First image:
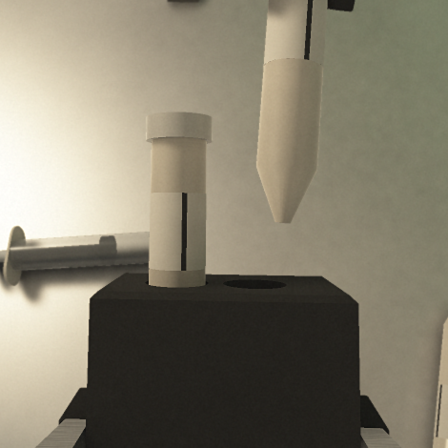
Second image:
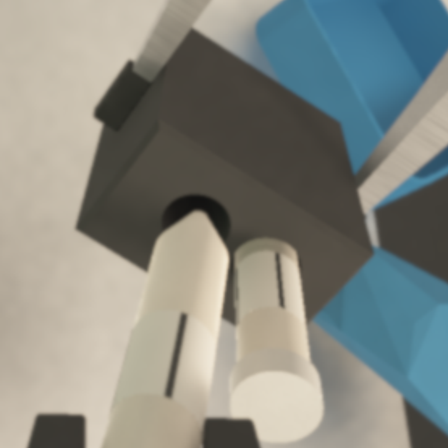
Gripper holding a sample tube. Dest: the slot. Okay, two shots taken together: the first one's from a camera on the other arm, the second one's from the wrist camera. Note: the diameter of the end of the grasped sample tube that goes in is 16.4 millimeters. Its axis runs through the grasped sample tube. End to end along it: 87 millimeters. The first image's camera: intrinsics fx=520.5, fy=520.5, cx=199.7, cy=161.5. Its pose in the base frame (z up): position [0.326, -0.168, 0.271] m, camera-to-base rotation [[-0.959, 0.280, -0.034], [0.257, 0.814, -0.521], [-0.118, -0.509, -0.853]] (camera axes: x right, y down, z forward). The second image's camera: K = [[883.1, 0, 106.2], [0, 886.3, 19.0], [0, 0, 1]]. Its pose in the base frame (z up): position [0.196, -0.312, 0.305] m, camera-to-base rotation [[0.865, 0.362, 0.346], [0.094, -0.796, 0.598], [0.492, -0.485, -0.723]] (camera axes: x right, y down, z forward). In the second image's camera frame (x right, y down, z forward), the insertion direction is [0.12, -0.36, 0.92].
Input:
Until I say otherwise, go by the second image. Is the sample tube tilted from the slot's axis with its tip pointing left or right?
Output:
right
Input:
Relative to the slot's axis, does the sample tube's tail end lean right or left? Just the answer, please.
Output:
left
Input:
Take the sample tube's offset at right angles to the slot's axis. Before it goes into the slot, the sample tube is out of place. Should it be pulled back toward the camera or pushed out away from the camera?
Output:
Pushed out
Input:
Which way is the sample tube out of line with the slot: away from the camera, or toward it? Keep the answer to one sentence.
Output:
It is out of line toward the camera.
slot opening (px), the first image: (254, 284)
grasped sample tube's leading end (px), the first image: (282, 222)
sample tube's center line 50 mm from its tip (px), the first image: (294, 44)
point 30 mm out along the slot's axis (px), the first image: (254, 180)
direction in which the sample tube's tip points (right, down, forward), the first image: [-0.09, 0.99, -0.13]
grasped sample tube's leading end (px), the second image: (198, 218)
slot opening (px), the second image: (196, 223)
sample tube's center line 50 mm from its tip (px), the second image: (167, 370)
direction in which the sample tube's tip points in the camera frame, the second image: [0.21, -0.36, 0.91]
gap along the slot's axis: 17.9 mm
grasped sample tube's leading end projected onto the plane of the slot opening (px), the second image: (200, 178)
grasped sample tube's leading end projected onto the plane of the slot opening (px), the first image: (283, 291)
